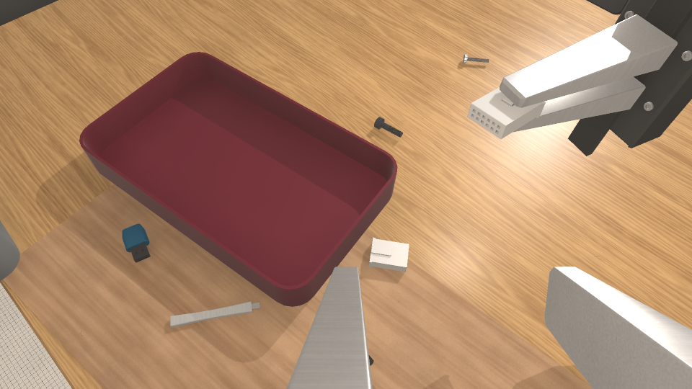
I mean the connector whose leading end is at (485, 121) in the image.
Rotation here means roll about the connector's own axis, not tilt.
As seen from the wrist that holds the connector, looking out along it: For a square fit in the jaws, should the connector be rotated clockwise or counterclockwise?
counterclockwise
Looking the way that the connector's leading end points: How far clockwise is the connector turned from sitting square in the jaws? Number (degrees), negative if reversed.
5
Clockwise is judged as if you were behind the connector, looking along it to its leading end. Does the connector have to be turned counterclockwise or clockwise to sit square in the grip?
counterclockwise
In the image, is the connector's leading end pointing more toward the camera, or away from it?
toward
